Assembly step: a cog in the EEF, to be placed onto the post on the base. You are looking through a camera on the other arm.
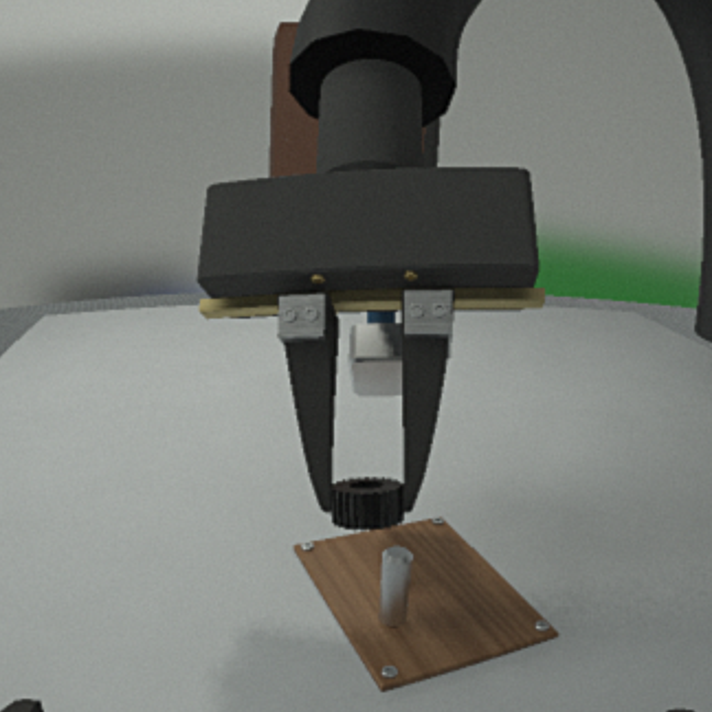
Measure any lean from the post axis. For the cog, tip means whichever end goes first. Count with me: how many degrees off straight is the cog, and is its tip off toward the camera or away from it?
14 degrees, toward the camera.
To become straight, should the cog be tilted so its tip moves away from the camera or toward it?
It should be tilted so its tip moves away from the camera.
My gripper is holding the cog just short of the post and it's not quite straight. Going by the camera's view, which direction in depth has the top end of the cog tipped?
Away from the camera
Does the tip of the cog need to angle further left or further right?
Further left
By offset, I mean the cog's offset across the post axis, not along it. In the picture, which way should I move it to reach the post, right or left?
right
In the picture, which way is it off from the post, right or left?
left
